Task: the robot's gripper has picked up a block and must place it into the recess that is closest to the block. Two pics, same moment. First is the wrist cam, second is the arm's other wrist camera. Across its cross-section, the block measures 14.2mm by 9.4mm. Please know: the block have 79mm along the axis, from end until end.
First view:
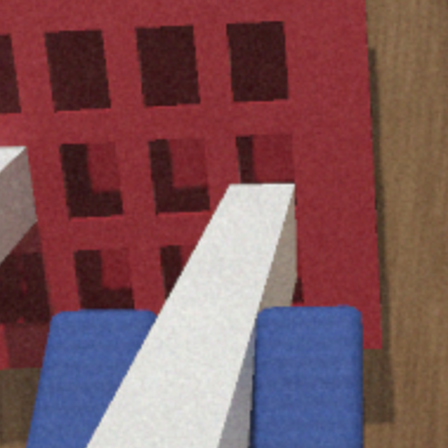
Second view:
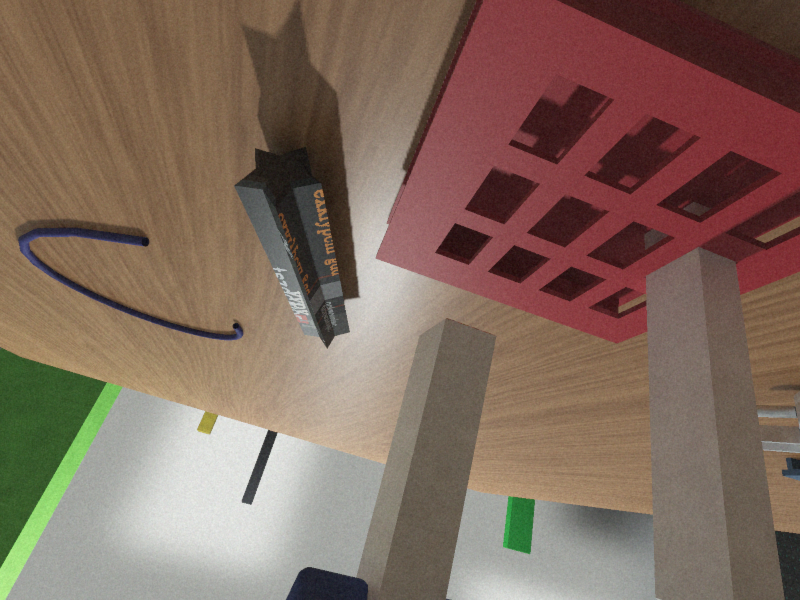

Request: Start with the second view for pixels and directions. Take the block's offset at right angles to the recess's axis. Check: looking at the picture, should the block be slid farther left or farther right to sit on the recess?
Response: Farther right
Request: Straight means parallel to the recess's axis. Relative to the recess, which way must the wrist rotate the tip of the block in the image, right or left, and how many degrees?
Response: Left, 1.9 degrees
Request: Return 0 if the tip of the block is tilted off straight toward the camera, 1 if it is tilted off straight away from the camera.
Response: 0
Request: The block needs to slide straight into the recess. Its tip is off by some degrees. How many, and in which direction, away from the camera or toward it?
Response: 5.5 degrees, toward the camera.
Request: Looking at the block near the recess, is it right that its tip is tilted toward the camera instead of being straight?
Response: Yes
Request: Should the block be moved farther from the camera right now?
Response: No
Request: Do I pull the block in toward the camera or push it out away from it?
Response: Pull it in toward the camera, 1.5 mm.
